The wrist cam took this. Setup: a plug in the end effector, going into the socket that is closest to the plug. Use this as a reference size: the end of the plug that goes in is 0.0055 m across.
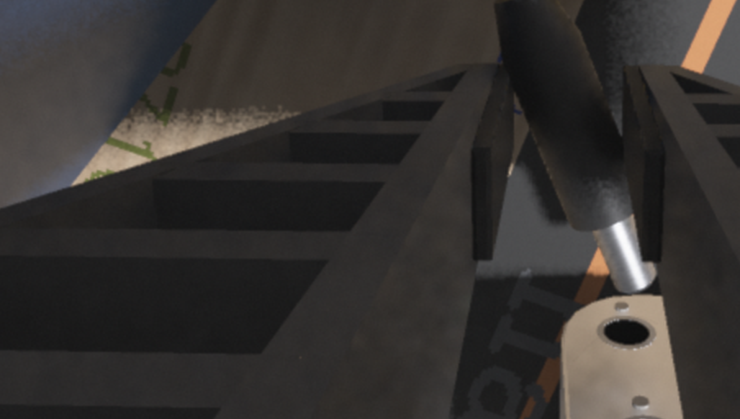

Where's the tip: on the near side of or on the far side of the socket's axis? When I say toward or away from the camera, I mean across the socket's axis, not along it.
near side
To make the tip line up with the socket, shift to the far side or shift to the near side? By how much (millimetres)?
far side, 2.4 mm
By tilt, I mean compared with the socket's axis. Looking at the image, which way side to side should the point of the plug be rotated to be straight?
Left
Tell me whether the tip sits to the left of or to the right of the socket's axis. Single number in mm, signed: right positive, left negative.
1.2
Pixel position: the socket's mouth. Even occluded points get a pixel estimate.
[626, 332]
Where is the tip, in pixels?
[637, 284]
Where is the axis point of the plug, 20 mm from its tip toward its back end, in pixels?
[581, 145]
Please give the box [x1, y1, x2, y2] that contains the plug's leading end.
[623, 275, 651, 293]
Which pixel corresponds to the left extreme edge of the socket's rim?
[603, 330]
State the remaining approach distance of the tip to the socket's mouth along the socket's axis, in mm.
8.5 mm
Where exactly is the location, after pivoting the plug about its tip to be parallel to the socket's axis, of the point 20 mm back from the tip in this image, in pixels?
[644, 135]
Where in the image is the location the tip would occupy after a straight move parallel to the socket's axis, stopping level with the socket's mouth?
[634, 343]
